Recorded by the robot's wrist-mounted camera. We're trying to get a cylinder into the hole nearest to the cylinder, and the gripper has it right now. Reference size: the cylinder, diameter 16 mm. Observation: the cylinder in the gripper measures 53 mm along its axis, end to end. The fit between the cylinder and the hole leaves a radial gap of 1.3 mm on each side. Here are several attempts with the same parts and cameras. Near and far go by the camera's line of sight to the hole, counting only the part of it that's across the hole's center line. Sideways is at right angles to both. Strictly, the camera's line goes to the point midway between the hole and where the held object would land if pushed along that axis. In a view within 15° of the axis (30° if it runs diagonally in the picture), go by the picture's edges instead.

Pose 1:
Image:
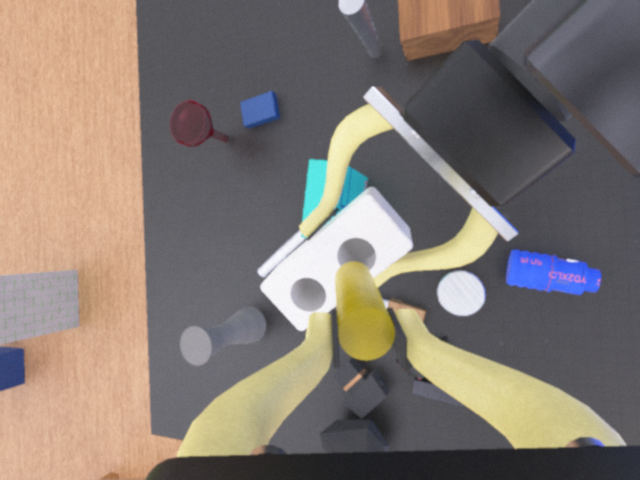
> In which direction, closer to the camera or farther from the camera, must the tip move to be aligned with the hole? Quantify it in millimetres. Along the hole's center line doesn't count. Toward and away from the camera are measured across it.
closer, 3.7 mm
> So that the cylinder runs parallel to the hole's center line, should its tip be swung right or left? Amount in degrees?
right, 8°
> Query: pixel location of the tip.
(353, 279)
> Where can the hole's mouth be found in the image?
(356, 256)
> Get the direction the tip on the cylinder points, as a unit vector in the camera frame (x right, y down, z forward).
[0.02, -0.18, 0.98]

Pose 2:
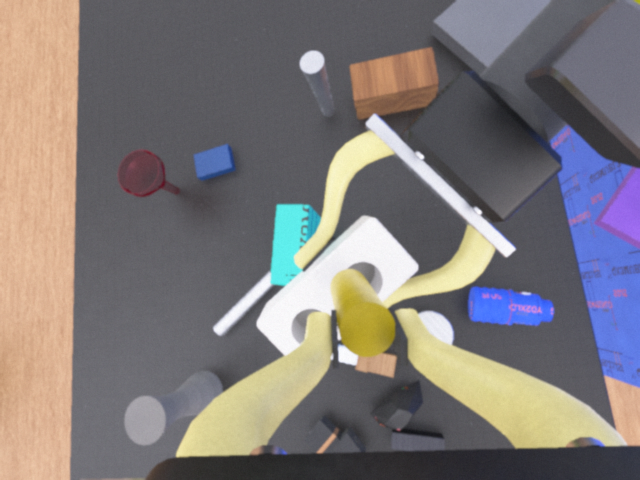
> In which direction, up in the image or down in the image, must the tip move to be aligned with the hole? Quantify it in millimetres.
up, 0.2 mm
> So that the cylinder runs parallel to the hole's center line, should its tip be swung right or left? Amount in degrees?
right, 1°
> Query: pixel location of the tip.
(348, 287)
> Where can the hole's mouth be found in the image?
(362, 281)
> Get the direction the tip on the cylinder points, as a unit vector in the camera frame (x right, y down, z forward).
[-0.02, -0.10, 0.99]

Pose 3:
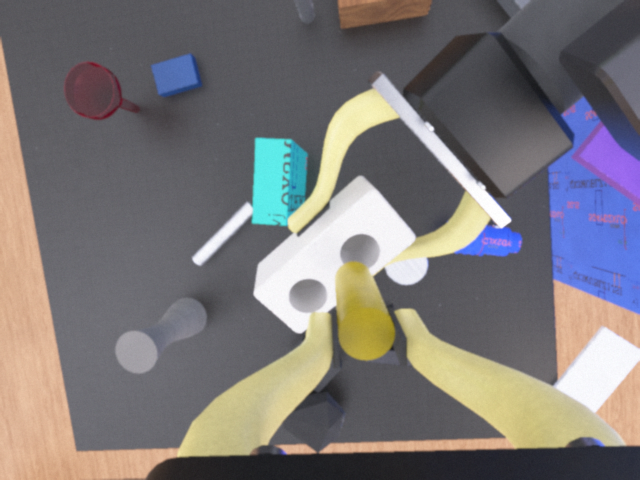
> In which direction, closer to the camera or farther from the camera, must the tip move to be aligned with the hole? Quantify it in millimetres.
closer, 3.7 mm
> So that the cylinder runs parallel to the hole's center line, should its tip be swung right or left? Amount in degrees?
left, 2°
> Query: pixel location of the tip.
(353, 279)
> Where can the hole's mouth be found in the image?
(360, 252)
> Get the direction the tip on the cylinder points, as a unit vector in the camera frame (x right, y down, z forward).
[0.02, -0.18, 0.98]
